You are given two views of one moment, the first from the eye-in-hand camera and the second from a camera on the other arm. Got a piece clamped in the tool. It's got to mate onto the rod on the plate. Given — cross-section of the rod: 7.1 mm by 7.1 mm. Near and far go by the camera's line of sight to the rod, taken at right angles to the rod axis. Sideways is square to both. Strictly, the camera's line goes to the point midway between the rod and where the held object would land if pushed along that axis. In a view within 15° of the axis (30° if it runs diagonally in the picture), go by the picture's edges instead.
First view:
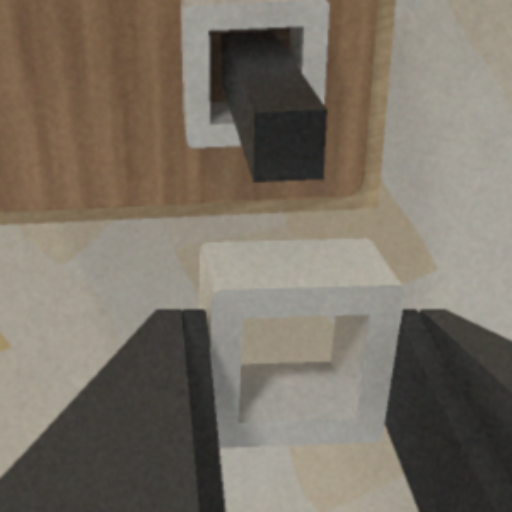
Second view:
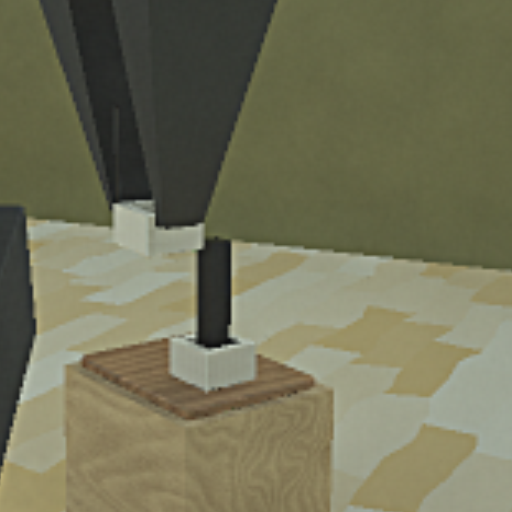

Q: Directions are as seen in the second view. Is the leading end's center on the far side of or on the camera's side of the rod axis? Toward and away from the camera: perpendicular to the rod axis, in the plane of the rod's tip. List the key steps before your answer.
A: The second view: leading end at [158, 246], rod at [213, 240]
The first view: leading end at [281, 316], rod at [289, 146]
Let g be the gap along the axis, d the offset away from the second view's camera, and s the offset to the right in the second view
s ≈ -15.4 mm
In the second view it looks -1.7 mm out along the axis: 0.98 g + 0.21 d + 0.01 s = -1.7
In the first view it looks 15.7 mm out along the axis: 0.33 g - 0.83 d - 0.45 s = 15.7
Solving: g = 0.6 mm, d = -10.3 mm
Answer: Camera's side
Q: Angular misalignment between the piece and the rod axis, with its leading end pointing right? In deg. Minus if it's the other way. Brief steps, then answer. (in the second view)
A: Leading end at [158, 246]
10 mm back along its center line: [158, 210]
If it were straight, that would be at [158, 210]
The difference has a component of 0.8 px right
At about 3.69 px/mm, that's 0.8 / 3.69 = 0.2 mm
Its tail end leans asin(0.2 / 10) = 1° that way, so its leading end points left
Answer: -1
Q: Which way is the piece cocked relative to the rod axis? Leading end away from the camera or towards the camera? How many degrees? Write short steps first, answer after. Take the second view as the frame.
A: If it were straight, the piece would be seen about 78° from end-on
It's seen about 76° from end-on
Its tail end leans 78 - 76 = 2° towards the camera, so its leading end points away from the camera
Answer: Away, 2°
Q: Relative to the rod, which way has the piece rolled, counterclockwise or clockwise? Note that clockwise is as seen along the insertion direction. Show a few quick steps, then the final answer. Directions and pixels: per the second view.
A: Across its leading end, its midline runs from [129, 249] to [186, 242]
Matched to the rod, that would run from [130, 250] to [185, 242]
So it's rolled about 2° clockwise
Answer: Clockwise
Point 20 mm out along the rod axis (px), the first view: [327, 224]
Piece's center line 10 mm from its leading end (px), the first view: [299, 364]
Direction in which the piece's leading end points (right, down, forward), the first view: [-0.06, -0.49, 0.87]
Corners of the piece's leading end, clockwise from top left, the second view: [113, 242], [168, 235], [204, 249], [146, 257]
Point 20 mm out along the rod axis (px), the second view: [214, 170]
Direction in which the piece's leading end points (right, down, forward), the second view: [-0.03, 0.97, 0.23]
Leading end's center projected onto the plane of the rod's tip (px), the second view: [158, 248]
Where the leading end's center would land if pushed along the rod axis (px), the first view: [280, 313]
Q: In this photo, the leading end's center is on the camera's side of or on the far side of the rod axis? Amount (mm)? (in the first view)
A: Far side, 17.4 mm
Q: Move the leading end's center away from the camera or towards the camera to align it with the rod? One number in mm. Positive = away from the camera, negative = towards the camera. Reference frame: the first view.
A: -17.4
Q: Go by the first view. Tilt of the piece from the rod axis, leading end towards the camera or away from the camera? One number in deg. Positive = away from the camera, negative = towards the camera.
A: -1
